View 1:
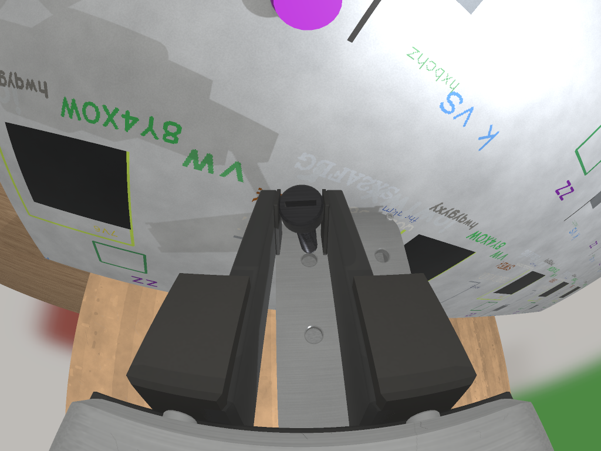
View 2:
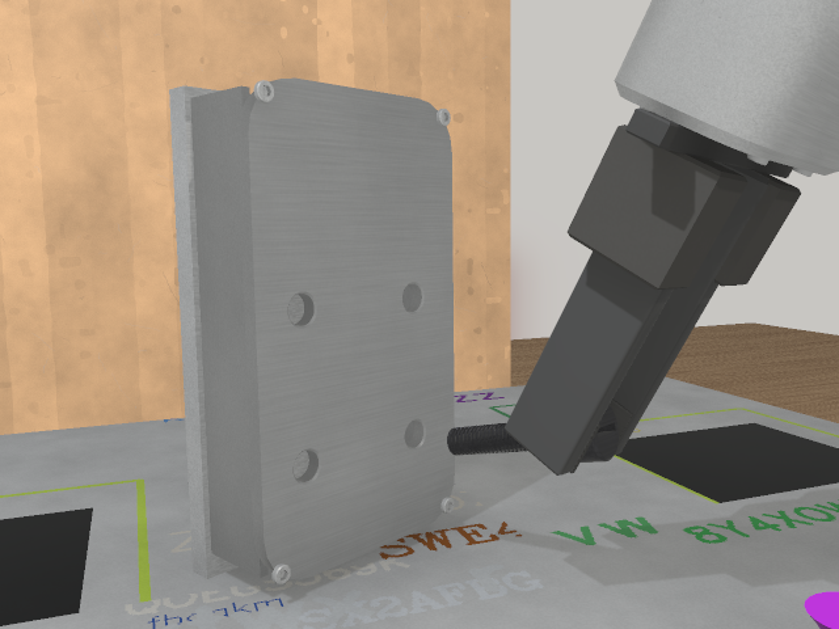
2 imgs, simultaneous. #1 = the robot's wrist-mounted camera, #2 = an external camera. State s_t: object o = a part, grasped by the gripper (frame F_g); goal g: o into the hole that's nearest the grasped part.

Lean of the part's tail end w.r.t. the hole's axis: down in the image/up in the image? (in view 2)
up
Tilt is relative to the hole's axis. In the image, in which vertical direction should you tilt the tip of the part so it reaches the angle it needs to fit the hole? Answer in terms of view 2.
Up
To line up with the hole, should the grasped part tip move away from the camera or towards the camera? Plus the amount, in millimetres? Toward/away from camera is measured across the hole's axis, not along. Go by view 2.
towards, 0.2 mm
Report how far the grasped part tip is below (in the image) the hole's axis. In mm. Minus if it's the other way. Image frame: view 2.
-0.7
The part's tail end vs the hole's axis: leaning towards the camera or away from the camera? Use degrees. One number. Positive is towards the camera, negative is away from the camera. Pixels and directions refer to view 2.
-1.0
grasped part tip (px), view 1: [309, 245]
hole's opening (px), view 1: [309, 259]
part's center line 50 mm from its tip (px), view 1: [302, 211]
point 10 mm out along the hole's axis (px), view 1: [309, 251]
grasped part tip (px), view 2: [454, 441]
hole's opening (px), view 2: [415, 434]
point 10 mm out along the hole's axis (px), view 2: [435, 439]
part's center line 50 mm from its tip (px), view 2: [583, 431]
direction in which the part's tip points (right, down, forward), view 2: [-0.77, 0.16, 0.61]
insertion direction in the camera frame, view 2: [-0.73, -0.07, 0.68]
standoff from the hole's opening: 18.5 mm
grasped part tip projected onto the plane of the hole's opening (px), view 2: [416, 432]
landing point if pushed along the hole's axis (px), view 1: [308, 260]
